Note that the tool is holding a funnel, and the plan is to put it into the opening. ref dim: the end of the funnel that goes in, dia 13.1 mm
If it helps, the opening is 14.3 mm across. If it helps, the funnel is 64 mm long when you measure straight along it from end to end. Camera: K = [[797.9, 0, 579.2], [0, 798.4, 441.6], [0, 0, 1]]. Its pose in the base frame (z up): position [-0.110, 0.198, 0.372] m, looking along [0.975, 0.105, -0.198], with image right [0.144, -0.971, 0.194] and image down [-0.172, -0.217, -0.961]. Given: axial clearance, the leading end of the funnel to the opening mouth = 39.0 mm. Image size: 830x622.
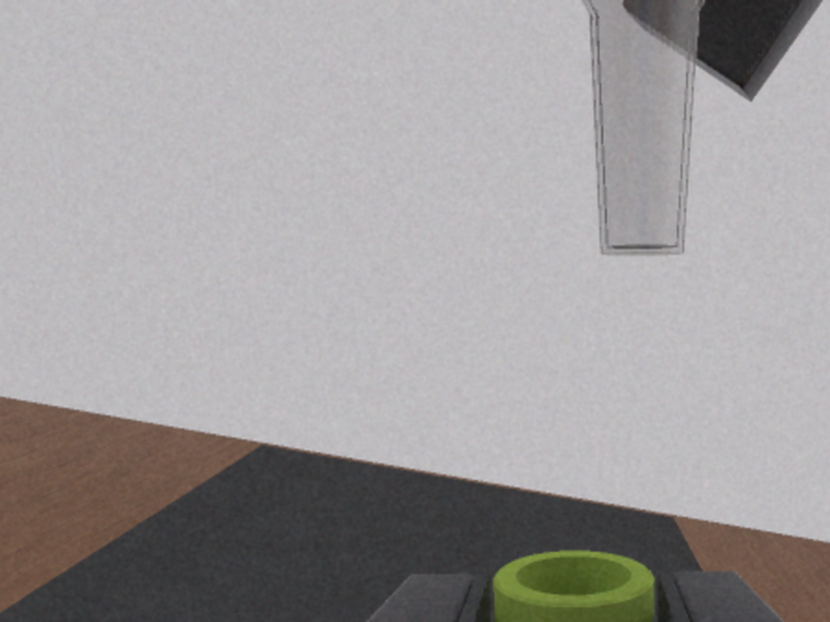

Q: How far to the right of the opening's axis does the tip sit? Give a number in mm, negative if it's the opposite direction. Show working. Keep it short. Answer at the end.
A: Tip at (641,253), opening at (573,574)
Gap along the axis ≈ 39.0 mm
Pushed straight in, it lands at (639,553)
Its miss has a component of 65.8 px right
Scale that way ≈ 7.79 px/mm
Offset = 65.8 / 7.79 = 8.4 mm
So: +8.4
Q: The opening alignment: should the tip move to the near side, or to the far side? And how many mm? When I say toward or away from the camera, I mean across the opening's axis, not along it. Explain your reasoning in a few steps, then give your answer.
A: Tip at (641,253), opening at (573,574)
Gap along the axis ≈ 39.0 mm
Pushed straight in, it lands at (639,553)
Its miss has a component of 20.8 px to the far side
Scale that way ≈ 2.52 px/mm
Offset = 20.8 / 2.52 = 8.3 mm
So: near side, 8.3 mm
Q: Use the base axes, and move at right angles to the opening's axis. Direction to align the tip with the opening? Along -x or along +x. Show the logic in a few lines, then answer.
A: Move right ≈ -8.4 mm, along [0.11, -0.97, 0.20]
Move to the far side ≈ -8.2 mm, along [0.99, 0.11, -0.02]
x: -8.4 × 0.11 + -8.2 × 0.99 = -9.0 mm
So: -x
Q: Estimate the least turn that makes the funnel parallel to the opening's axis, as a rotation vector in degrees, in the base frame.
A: [0, 0, 0]
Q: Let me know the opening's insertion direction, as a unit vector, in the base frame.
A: [0.00, -0.20, -0.98]
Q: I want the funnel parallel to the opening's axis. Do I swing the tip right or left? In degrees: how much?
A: 0°
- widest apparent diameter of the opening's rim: 116 px
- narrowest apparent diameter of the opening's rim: 39 px
